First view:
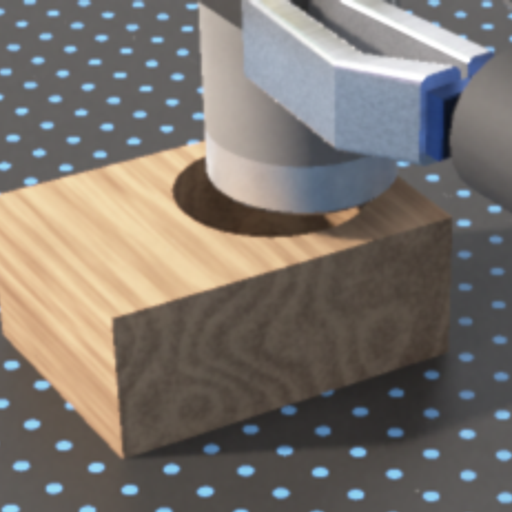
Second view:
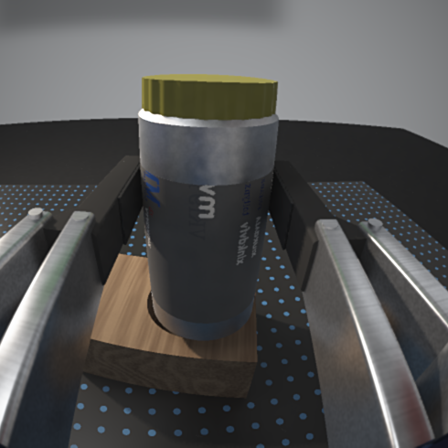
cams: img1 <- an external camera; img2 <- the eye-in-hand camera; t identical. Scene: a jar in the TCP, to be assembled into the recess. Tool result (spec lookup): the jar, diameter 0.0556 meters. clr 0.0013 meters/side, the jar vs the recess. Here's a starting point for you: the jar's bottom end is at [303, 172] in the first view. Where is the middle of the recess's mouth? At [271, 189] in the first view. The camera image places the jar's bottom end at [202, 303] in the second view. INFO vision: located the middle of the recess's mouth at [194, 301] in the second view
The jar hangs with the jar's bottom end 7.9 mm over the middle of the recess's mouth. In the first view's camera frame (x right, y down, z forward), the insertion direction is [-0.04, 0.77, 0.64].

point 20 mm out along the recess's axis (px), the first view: [269, 126]
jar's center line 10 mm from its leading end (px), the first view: [302, 141]
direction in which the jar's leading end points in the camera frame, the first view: [-0.04, 0.77, 0.64]
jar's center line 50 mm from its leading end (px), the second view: [204, 231]
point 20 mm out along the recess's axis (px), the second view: [195, 277]
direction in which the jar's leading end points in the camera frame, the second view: [-0.03, 0.93, 0.37]
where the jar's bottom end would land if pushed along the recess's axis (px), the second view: [202, 312]
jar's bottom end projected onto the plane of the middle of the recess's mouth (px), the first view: [303, 197]
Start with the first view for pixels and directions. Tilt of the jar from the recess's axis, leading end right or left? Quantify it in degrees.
0.0°
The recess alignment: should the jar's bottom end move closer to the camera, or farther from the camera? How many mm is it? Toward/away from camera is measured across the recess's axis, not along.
farther, 5 mm
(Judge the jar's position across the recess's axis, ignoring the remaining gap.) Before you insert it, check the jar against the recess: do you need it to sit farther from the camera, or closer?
Farther
